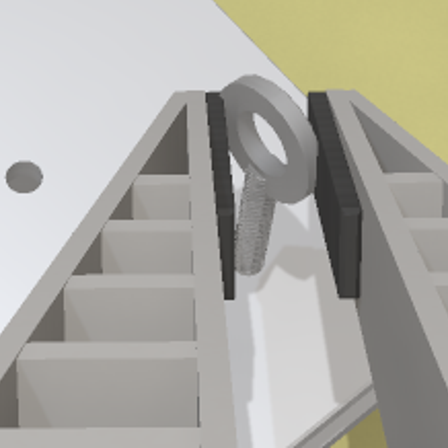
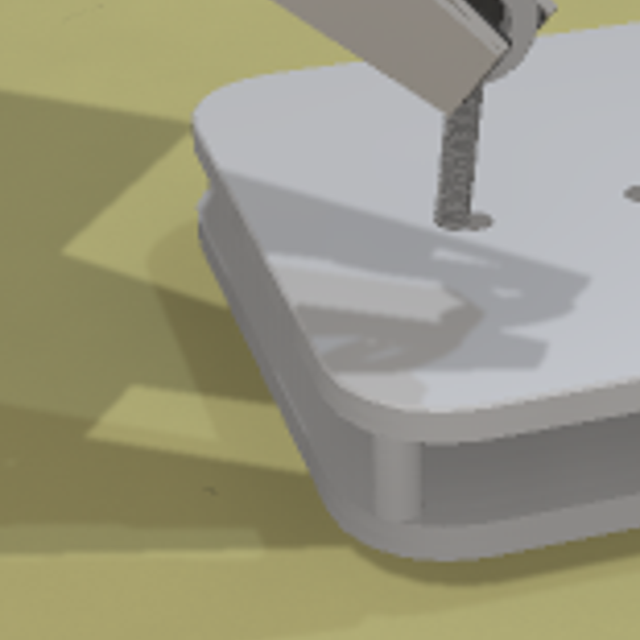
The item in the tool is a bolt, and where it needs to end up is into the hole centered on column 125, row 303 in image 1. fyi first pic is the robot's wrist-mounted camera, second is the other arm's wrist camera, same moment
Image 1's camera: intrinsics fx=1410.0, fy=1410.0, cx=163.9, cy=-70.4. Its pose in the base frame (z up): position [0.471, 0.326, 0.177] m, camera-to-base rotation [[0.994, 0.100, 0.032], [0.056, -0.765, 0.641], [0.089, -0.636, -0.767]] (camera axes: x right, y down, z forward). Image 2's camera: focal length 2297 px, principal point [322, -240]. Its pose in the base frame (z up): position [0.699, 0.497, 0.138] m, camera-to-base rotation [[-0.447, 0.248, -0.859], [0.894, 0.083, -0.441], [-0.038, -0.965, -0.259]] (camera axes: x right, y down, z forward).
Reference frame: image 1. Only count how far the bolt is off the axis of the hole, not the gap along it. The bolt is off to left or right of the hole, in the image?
Right

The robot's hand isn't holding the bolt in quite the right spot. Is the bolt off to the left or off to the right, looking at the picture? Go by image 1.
It's off to the right.

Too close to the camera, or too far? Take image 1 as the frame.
Too far.

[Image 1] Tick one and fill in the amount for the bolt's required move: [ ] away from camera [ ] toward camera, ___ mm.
Toward camera, 5.6 mm

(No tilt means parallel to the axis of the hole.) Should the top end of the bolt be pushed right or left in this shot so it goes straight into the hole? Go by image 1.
Right.

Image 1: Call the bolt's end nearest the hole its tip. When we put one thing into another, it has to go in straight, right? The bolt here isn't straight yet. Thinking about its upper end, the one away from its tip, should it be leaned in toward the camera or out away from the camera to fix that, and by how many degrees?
In toward the camera, 6 degrees.

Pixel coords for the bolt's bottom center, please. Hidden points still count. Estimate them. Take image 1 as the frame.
[247, 262]

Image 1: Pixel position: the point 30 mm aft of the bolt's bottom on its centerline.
[276, 101]

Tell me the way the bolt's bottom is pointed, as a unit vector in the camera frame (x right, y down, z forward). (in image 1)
[-0.06, 0.72, 0.69]

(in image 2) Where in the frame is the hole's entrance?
[473, 221]

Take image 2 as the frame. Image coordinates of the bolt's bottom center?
[451, 222]

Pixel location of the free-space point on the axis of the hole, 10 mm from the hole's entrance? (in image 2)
[471, 141]

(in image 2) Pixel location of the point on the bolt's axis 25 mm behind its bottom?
[473, 10]

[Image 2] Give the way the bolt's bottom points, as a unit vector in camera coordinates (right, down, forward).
[-0.08, 0.96, 0.28]

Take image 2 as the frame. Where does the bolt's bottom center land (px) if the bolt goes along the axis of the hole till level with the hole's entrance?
[453, 279]

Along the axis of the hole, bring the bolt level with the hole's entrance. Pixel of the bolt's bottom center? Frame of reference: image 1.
[239, 287]
